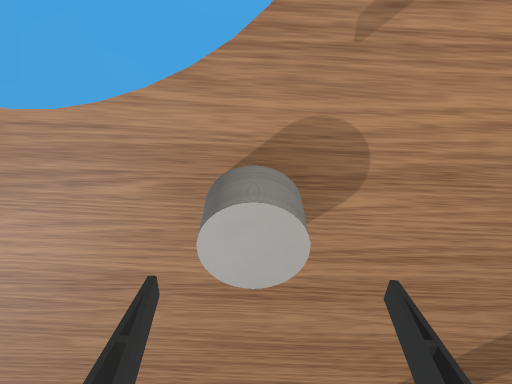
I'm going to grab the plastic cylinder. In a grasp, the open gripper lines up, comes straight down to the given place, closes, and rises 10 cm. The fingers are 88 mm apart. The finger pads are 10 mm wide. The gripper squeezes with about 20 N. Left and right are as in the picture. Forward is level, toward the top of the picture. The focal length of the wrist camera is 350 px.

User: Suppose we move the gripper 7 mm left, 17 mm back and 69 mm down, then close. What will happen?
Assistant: It's held firmly, and lifts cleanly.

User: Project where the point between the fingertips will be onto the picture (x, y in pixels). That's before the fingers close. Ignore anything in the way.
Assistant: [255, 217]

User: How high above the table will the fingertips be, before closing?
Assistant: 25 mm
